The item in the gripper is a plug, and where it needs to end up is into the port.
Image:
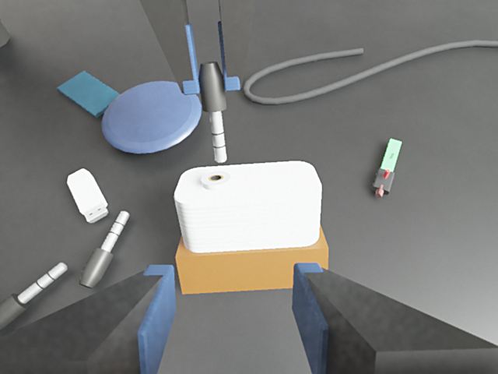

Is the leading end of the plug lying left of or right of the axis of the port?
Right
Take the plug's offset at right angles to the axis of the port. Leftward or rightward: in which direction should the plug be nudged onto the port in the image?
Leftward
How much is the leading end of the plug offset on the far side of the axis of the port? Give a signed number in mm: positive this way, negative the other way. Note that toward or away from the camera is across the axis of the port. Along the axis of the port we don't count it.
0
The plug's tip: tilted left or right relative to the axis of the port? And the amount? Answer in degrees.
0.1 degrees right
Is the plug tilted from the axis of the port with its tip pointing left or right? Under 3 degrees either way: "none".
none
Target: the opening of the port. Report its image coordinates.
x=215, y=177
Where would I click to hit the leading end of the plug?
x=221, y=160
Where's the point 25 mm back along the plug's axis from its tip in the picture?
x=215, y=118
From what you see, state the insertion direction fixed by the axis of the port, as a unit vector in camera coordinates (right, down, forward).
[0.07, 0.87, 0.49]
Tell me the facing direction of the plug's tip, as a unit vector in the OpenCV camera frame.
[0.07, 0.87, 0.49]
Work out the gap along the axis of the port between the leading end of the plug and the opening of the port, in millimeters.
10
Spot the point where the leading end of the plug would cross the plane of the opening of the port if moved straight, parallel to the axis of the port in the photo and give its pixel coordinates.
x=222, y=176
